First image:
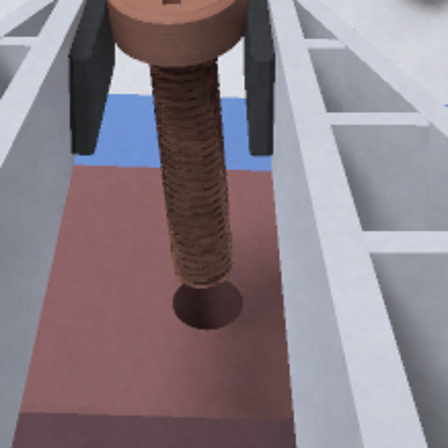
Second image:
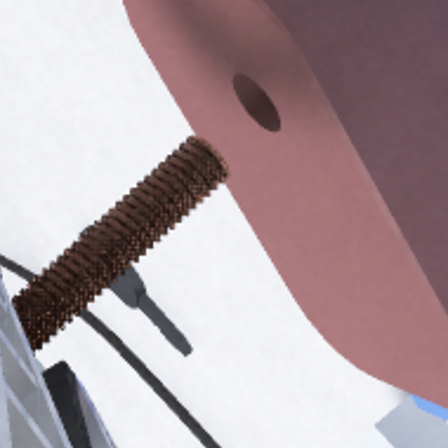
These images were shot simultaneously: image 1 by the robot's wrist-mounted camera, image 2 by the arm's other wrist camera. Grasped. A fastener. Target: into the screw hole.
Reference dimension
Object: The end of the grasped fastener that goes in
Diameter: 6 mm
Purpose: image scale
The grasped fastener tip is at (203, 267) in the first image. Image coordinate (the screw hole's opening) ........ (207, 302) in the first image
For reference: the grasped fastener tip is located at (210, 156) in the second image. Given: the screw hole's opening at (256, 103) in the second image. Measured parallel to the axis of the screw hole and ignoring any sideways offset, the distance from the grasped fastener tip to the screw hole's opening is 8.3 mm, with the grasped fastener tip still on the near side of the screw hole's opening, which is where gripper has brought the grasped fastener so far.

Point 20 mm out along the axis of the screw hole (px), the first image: (208, 157)
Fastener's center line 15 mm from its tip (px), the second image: (102, 254)
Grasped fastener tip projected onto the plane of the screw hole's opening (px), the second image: (272, 107)
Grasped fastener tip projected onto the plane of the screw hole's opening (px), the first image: (202, 324)

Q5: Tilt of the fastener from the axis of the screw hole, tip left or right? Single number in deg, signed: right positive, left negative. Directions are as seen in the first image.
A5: 4.0

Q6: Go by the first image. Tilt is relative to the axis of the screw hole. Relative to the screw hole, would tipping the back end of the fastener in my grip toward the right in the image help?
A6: Yes

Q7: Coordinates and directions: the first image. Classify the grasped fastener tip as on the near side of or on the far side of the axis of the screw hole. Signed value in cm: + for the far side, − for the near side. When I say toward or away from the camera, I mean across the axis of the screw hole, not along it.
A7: -0.29

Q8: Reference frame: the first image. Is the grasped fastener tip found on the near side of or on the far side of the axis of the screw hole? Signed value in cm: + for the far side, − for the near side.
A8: -0.29

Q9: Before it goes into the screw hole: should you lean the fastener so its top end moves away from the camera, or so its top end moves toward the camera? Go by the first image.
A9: away

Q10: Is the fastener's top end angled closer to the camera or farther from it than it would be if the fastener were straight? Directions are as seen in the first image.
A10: It's angled closer to the camera.

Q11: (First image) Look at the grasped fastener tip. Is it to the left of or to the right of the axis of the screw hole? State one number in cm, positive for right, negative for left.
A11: -0.05

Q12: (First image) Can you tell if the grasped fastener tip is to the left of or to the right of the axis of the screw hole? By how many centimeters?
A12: 0.05 cm left

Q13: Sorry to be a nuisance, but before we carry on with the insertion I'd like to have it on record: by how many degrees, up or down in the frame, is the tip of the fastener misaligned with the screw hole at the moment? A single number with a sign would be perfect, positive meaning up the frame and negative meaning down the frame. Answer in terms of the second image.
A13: +4.3°
